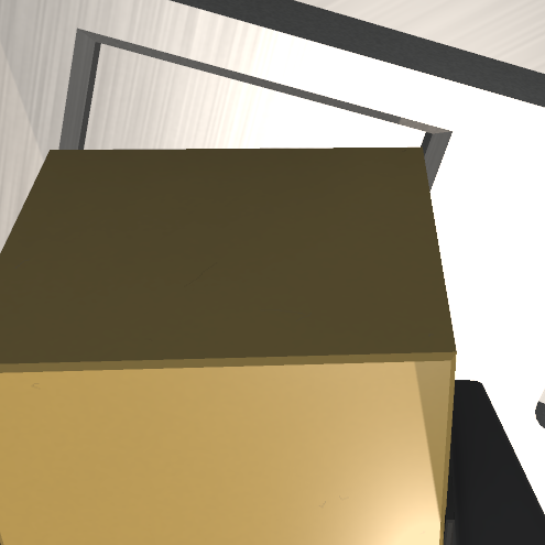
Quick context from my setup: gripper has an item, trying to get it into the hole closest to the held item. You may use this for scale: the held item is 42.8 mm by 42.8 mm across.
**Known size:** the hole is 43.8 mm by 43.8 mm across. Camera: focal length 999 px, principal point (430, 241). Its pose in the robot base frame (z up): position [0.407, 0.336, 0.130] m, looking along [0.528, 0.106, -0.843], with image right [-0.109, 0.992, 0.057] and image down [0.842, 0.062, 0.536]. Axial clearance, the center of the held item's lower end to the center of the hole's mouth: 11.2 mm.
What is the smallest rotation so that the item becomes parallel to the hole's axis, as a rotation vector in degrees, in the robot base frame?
[2, -1, 0]
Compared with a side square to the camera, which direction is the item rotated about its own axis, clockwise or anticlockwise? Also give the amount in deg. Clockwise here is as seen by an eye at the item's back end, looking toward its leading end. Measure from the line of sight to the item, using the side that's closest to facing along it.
8.2° anticlockwise
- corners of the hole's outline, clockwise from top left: (91, 47), (433, 140), (343, 388), (47, 325)
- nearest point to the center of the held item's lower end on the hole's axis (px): (222, 283)
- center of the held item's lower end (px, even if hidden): (250, 293)
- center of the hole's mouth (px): (231, 237)
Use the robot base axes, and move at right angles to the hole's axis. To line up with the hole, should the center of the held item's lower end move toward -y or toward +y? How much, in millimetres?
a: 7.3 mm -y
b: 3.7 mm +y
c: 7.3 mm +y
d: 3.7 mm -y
d
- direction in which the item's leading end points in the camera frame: [-0.09, -0.56, 0.83]
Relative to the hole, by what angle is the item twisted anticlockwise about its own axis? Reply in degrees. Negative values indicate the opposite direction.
16.2
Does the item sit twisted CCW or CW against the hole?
It sits twisted 16.2° CCW.
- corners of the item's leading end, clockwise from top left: (56, 151), (417, 148), (408, 408), (107, 417)
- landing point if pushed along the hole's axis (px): (258, 246)
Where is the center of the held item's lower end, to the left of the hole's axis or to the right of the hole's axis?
right
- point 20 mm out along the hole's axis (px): (213, 325)
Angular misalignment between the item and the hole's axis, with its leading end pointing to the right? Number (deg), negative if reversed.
-2.0
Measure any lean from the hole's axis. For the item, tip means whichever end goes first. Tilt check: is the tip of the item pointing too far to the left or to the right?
left
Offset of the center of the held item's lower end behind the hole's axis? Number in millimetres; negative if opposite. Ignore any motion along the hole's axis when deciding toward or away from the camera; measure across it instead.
0.7
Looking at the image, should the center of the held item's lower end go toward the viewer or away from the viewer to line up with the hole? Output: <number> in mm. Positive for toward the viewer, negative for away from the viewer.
0.7
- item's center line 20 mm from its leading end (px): (239, 400)
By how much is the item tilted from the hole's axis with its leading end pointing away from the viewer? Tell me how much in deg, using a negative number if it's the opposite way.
-1.0
